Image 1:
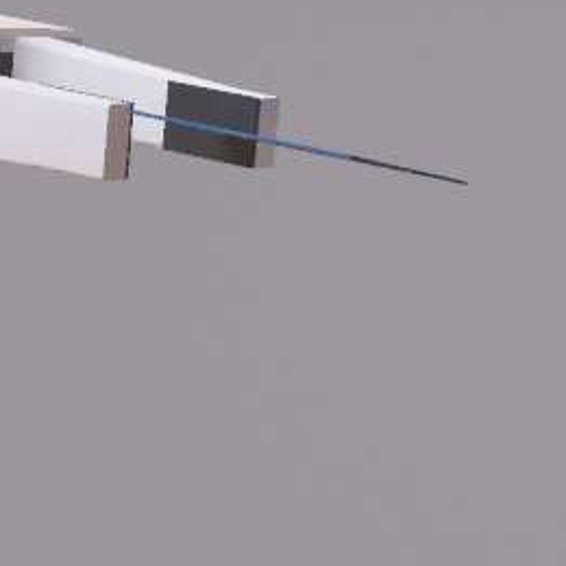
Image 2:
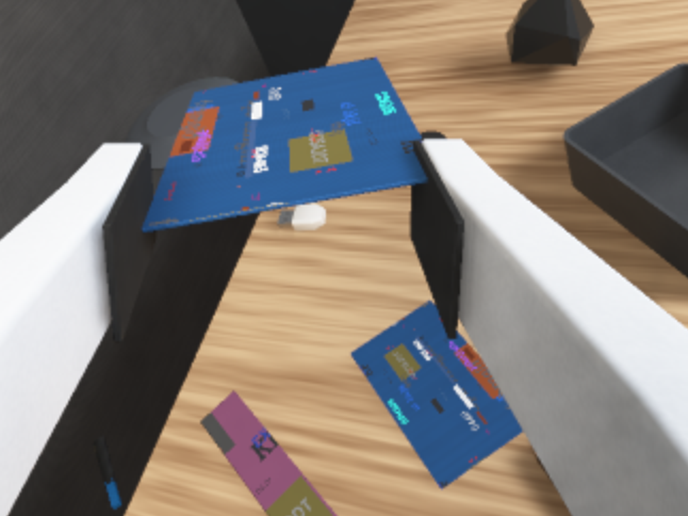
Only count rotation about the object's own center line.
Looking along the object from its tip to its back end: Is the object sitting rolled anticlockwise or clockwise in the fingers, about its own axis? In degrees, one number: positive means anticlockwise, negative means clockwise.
-10
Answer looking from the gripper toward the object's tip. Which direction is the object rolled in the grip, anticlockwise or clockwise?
Anticlockwise
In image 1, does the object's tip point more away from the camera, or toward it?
Toward
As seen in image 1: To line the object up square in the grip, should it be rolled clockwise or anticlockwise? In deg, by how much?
10 deg anticlockwise
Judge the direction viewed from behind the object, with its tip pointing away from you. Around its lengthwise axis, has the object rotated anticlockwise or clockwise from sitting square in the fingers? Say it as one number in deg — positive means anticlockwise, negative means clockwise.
+10
